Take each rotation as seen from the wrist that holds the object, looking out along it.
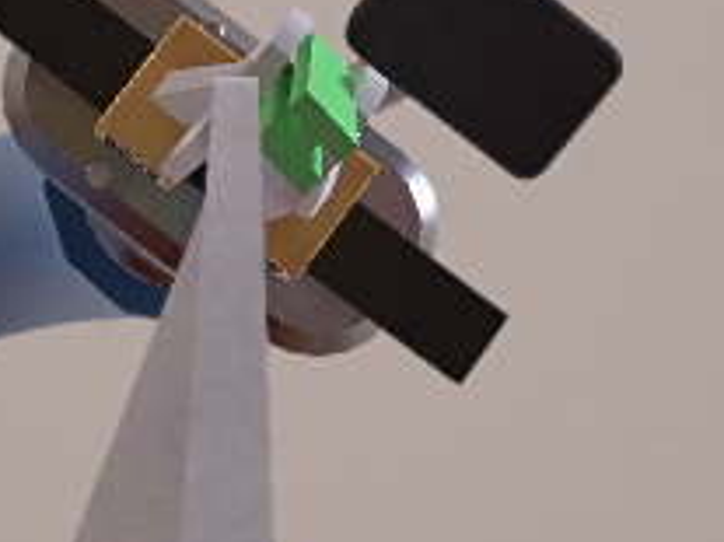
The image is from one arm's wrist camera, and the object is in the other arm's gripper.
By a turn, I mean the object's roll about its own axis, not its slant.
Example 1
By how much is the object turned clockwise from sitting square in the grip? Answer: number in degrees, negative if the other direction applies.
-10

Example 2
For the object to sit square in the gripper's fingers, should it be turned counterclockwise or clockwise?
Clockwise
